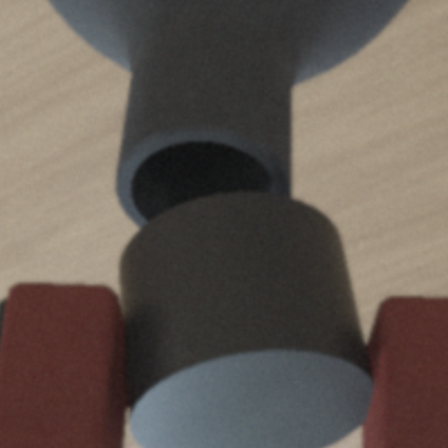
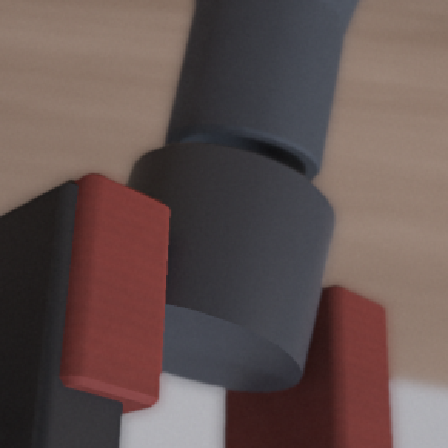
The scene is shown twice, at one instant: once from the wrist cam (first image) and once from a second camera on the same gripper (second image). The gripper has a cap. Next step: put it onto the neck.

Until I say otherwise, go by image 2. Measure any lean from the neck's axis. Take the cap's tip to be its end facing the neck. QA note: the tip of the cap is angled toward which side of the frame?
Right
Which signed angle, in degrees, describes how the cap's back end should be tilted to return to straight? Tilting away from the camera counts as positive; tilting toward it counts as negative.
+9°
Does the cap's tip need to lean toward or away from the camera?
It needs to lean toward the camera.
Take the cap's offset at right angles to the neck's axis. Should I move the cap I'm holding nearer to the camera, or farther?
I should move it farther.
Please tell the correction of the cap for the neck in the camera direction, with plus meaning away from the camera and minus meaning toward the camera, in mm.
+4.0 mm
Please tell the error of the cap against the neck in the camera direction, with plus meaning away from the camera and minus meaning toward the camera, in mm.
-4.0 mm
